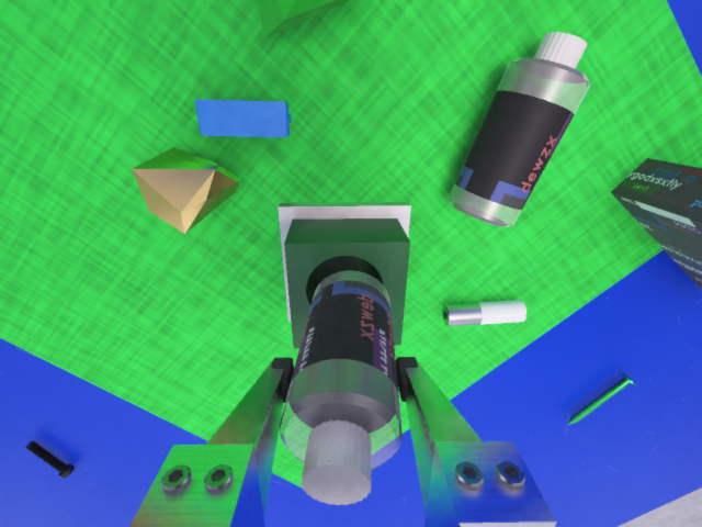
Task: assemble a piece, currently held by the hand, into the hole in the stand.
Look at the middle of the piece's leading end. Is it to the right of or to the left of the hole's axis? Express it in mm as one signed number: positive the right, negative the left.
3

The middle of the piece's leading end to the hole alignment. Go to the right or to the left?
Left

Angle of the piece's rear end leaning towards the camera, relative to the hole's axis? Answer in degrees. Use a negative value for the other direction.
-1

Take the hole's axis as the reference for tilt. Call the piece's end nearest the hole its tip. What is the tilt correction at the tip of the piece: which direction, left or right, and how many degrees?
Left, 6°

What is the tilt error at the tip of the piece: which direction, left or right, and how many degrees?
Right, 6°

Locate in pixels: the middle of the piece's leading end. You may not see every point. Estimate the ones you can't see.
(351,301)

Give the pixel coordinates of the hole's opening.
(345,290)

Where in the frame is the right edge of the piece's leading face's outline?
(385,301)

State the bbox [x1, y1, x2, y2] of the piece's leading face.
[317, 272, 385, 328]

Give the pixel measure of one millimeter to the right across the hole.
2.0

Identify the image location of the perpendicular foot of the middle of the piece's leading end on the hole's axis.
(345,302)

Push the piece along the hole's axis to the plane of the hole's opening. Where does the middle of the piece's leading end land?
(350,290)
